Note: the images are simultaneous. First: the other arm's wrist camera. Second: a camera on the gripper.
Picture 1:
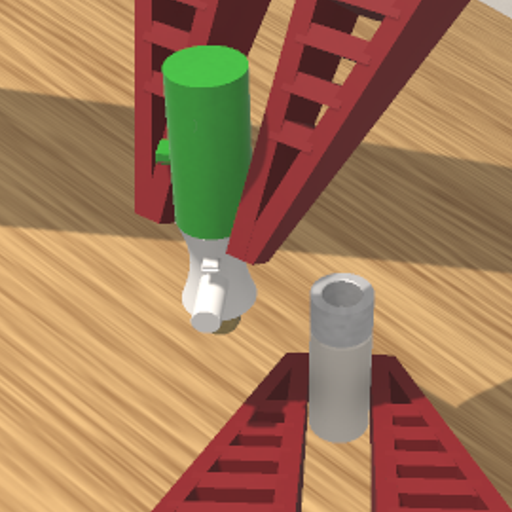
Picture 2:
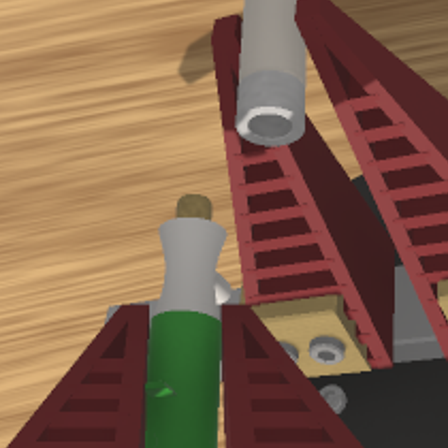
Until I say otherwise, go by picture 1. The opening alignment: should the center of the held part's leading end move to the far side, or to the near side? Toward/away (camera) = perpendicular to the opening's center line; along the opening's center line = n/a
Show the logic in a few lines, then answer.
Picture 1: tip at (221, 322), opening at (342, 293)
Picture 2: tip at (194, 201), opening at (270, 126)
Let g be the gap along the axis, d the offset away from picture 1's camera, and s the offset to the right in picture 1
s ≈ -16.0 mm
In picture 1 it looks -4.0 mm out along the axis: 0.77 g + 0.63 d + 0.05 s = -4.0
In picture 2 it looks 10.7 mm out along the axis: 0.83 g - 0.49 d - 0.27 s = 10.7
Solving: g = 2.7 mm, d = -8.4 mm
=> Far side
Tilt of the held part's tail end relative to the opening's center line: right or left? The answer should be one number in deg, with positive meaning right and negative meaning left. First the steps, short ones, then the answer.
Tip at (221, 322)
30 mm back along its center line: (209, 124)
If it were straight, that would be at (212, 115)
The difference has a component of 2.7 px left
At about 8.93 px/mm, that's 2.7 / 8.93 = 0.3 mm
Its tail end leans asin(0.3 / 30) = 1° that way, so its tip points right
=> -1
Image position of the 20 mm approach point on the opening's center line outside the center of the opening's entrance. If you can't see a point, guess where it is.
(345, 169)
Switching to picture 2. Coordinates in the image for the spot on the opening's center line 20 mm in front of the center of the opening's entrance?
(263, 271)
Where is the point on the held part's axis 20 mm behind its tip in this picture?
(185, 345)
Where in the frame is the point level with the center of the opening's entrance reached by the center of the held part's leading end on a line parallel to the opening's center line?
(196, 184)
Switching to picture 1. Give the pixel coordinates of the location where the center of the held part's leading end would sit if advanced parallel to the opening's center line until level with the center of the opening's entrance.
(222, 338)
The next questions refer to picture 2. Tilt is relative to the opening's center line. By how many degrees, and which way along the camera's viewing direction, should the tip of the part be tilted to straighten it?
3° away from the camera
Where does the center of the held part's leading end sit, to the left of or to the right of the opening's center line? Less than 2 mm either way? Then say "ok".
Left
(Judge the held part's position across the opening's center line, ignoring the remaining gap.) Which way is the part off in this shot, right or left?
It's off to the left.
